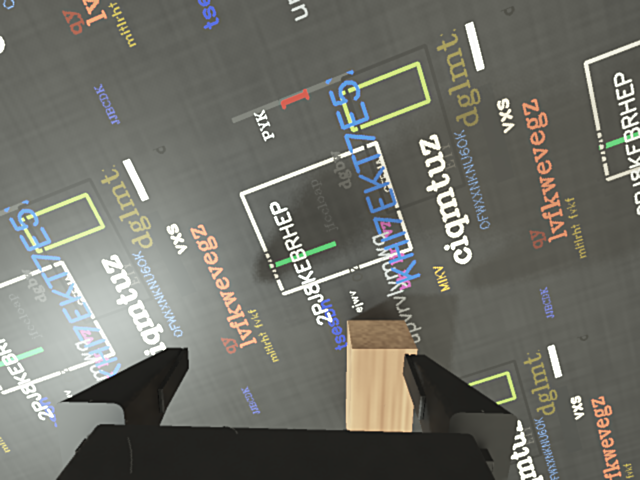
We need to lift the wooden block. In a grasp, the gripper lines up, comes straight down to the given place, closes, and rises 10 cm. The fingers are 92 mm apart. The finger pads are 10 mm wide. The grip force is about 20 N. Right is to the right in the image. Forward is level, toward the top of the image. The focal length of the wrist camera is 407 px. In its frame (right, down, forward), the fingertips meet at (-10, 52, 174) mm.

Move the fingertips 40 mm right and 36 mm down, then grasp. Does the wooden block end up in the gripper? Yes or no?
Yes
